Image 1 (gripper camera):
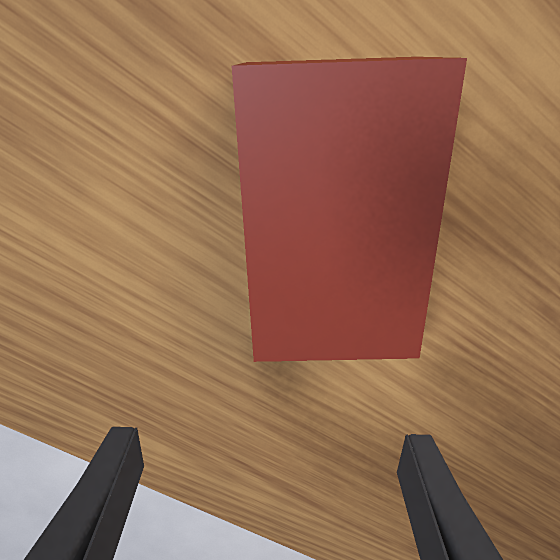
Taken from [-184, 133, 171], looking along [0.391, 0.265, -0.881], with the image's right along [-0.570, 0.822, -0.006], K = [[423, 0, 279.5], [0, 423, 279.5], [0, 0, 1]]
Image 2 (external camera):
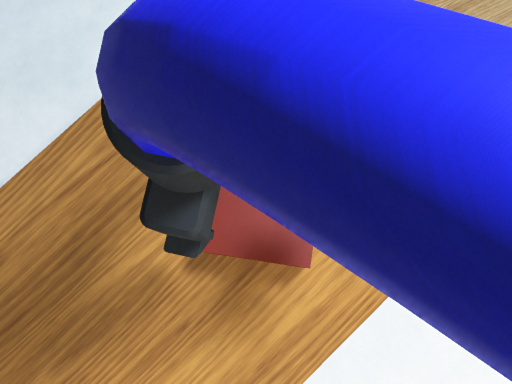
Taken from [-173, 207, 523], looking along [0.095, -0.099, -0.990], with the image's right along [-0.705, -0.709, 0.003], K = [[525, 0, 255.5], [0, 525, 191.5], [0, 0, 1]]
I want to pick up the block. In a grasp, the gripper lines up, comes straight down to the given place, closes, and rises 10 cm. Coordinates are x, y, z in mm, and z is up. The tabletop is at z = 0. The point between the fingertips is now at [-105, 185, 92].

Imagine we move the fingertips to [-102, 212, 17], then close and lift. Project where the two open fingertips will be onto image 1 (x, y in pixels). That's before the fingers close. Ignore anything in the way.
[244, 336] and [401, 341]

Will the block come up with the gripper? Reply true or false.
false

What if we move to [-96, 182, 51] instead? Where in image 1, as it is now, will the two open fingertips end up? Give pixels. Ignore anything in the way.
[155, 365] and [349, 370]
